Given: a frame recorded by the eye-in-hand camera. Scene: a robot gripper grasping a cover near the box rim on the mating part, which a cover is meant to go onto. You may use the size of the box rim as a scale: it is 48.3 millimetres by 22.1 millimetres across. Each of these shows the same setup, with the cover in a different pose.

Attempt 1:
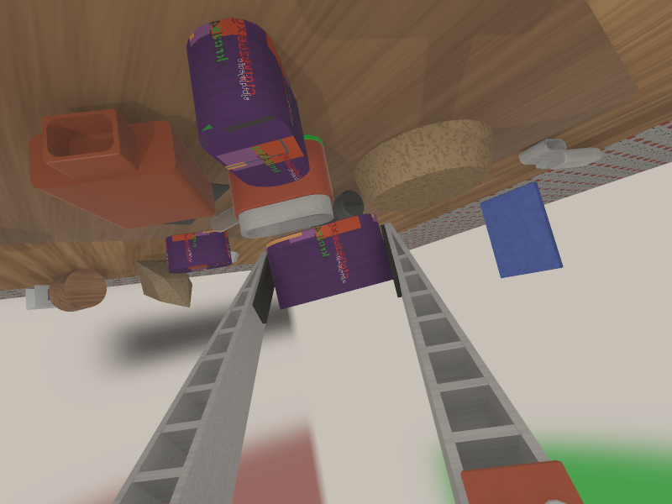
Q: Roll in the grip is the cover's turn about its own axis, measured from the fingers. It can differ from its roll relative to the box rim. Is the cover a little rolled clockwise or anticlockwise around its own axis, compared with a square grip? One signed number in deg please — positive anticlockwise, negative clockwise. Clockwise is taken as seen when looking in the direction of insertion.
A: -2
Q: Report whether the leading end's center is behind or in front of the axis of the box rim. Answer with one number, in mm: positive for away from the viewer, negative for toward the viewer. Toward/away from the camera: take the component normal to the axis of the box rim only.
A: -15.4

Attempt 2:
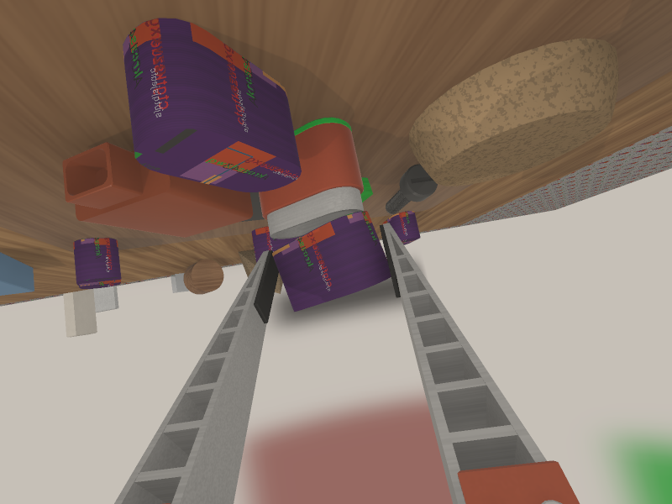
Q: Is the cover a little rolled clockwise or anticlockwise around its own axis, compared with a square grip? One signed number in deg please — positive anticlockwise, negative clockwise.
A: 30
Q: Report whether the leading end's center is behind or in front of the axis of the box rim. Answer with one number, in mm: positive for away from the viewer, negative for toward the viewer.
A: 0.0

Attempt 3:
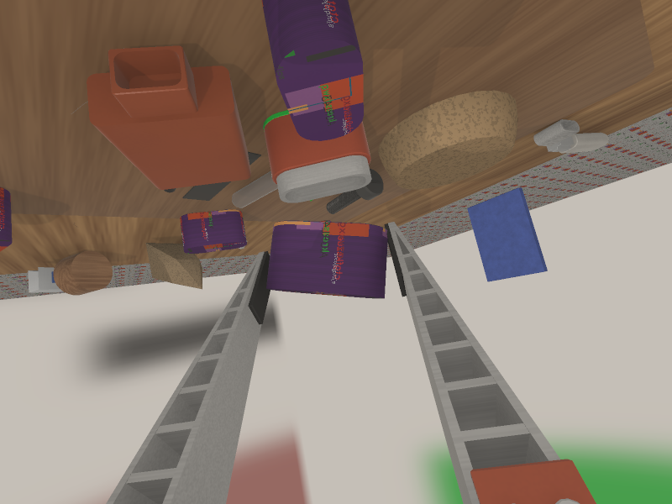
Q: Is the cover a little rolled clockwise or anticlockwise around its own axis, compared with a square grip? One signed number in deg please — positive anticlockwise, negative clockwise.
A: -2
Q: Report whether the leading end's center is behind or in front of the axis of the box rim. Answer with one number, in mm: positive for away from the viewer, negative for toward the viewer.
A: -12.9

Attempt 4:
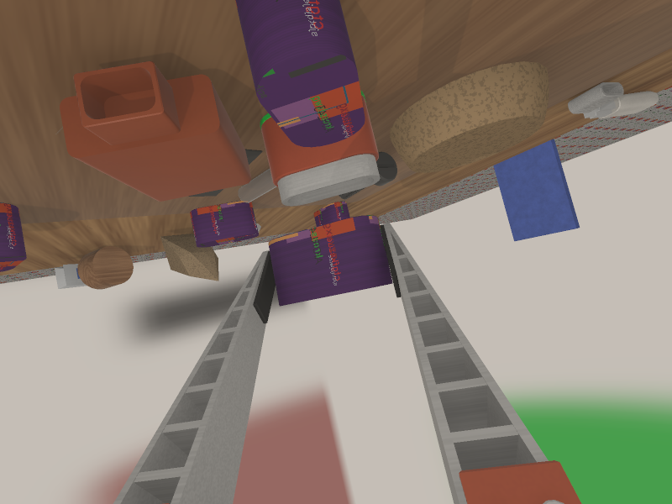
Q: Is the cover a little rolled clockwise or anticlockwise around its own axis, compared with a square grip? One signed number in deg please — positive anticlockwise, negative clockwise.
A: 9
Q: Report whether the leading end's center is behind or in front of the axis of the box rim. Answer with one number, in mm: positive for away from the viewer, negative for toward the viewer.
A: -3.6

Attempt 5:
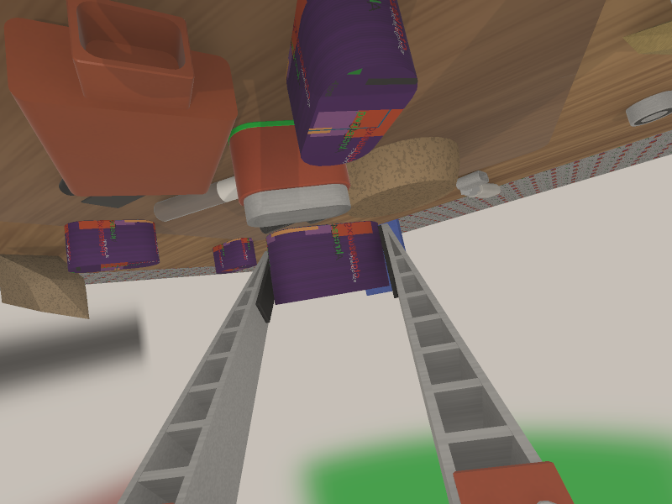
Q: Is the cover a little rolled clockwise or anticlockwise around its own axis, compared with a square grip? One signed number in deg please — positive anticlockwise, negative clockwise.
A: -28
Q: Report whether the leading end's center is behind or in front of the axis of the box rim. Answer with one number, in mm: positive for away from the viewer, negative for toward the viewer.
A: 2.1

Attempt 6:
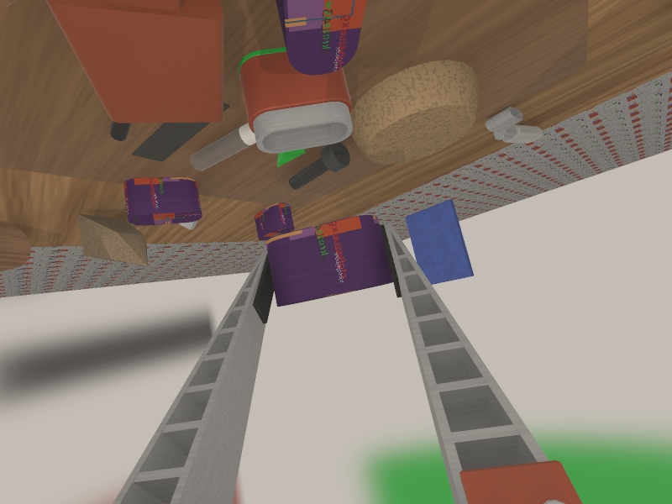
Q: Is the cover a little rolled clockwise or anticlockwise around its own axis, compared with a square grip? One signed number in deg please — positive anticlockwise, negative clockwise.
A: -1
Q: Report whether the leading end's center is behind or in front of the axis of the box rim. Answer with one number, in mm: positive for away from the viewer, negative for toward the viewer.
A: -2.4
